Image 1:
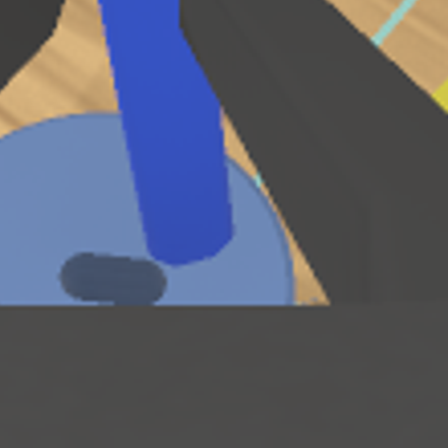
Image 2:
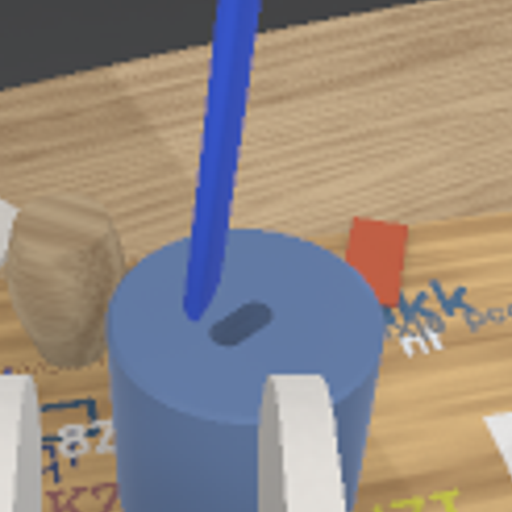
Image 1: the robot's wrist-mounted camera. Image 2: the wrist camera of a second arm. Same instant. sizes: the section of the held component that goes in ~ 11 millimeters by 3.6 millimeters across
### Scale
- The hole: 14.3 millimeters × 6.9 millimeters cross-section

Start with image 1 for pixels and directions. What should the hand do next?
Swing the held component's top 6° toward the viewer, pivoting on its lower end. Roll it 23° clockwise, as seen from its top. Move the held component 10.8 mm to the left and 3.7 mm away from the viewer. Then slide it straight in.
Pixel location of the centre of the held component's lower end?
x=193, y=254
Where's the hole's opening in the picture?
x=113, y=279
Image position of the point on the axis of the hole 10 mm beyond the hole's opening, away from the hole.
x=104, y=253
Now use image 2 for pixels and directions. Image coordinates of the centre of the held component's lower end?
x=199, y=309
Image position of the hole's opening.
x=241, y=323
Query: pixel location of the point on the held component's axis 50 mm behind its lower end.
x=230, y=75
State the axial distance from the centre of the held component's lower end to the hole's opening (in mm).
11.6 mm
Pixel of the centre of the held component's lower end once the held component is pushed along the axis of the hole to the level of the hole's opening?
x=199, y=355
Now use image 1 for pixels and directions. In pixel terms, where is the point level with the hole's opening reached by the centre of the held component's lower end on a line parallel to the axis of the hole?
x=199, y=285
